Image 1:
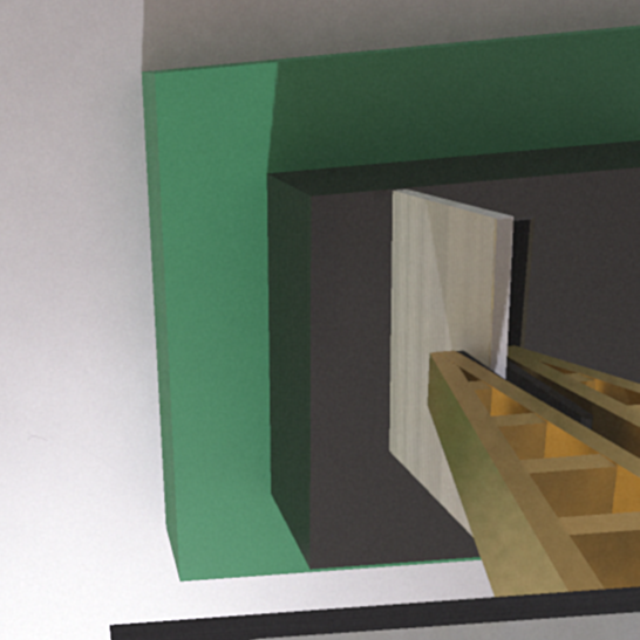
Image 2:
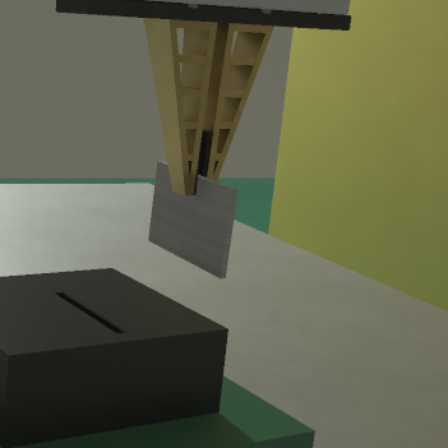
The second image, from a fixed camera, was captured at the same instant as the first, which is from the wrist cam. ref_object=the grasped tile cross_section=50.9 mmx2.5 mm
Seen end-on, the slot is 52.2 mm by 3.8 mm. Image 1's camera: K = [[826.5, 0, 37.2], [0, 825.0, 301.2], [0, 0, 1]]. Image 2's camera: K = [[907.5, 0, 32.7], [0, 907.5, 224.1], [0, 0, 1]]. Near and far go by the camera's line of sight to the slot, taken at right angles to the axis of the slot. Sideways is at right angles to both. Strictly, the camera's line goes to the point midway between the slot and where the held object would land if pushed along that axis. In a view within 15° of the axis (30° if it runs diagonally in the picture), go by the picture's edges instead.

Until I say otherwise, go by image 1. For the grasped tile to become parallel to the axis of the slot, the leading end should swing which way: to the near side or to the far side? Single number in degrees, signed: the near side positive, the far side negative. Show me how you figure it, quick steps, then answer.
Leading end at (397, 325)
10 mm back along its center line: (421, 340)
If it were straight, that would be at (420, 342)
The difference has a component of 1.3 px to the near side
At about 5.26 px/mm, that's 1.3 / 5.26 = 0.2 mm
Its back end leans asin(0.2 / 10) = 1° that way, so its leading end points to the far side
So: 1

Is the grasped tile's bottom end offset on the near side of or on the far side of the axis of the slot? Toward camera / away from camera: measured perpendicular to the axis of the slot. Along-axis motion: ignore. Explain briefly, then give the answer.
Image 1: leading end at (397, 325), slot at (513, 337)
Image 2: leading end at (184, 258), slot at (88, 311)
Let g be the gap along the axis, d the offset away from image 1's camera, and s the offset downward in image 1
s ≈ 10.5 mm
In image 1 it looks -16.8 mm out along the axis: 0.57 g + 0.82 d - 0.04 s = -16.8
In image 2 it looks 24.6 mm out along the axis: 0.95 g + 0.04 d + 0.31 s = 24.6
Solving: g = 24.0 mm, d = -36.7 mm
So: near side

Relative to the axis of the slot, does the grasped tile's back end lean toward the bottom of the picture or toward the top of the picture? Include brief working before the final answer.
Leading end at (397, 325)
10 mm back along its center line: (421, 340)
If it were straight, that would be at (420, 342)
The difference has a component of 2.1 px toward the top of the picture
At about 5.82 px/mm, that's 2.1 / 5.82 = 0.4 mm
Its back end leans asin(0.4 / 10) = 2° that way, so its leading end points toward the bottom of the picture
So: up
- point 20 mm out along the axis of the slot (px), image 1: (569, 370)
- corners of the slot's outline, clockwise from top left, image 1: (513, 221), (532, 219), (514, 444), (497, 446)
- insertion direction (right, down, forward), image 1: [0.01, -0.28, 0.96]
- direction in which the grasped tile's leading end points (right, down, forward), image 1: [0.01, -0.24, 0.97]
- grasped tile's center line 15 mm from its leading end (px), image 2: (189, 223)
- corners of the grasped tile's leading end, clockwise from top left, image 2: (148, 241), (153, 240), (225, 278), (220, 278)
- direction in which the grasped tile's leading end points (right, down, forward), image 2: [-0.08, 0.96, 0.26]
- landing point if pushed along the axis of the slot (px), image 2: (179, 314)
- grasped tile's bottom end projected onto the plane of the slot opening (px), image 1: (352, 290)

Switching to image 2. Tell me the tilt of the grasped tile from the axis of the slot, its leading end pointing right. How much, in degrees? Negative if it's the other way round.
-1
